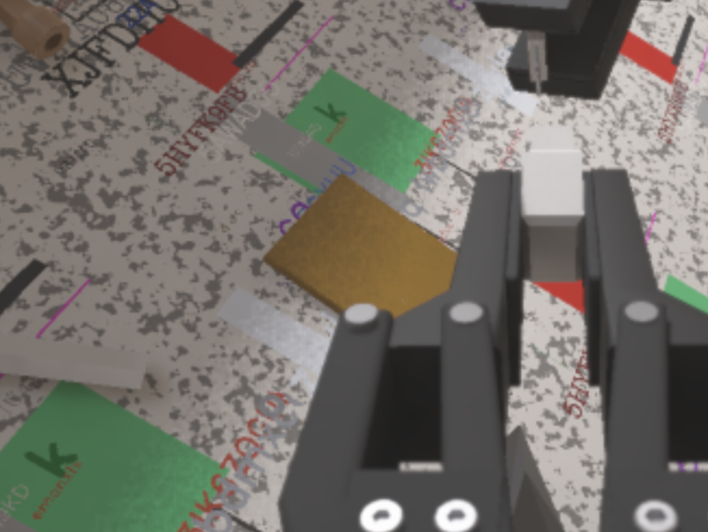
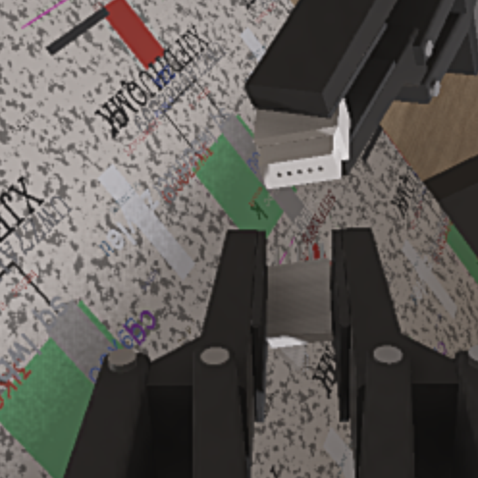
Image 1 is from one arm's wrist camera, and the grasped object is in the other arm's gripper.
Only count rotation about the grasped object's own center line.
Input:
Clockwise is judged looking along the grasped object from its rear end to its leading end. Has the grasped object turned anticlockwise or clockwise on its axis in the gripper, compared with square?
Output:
Anticlockwise
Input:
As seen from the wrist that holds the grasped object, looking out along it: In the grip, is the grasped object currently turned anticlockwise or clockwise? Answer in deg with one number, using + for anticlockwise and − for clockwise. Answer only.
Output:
12
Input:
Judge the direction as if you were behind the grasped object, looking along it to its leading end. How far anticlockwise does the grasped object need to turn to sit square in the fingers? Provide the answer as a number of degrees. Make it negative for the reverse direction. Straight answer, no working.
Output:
-12
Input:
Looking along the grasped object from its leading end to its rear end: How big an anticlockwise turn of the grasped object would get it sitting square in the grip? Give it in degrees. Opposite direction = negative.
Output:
12
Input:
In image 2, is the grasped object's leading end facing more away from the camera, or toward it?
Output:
Away
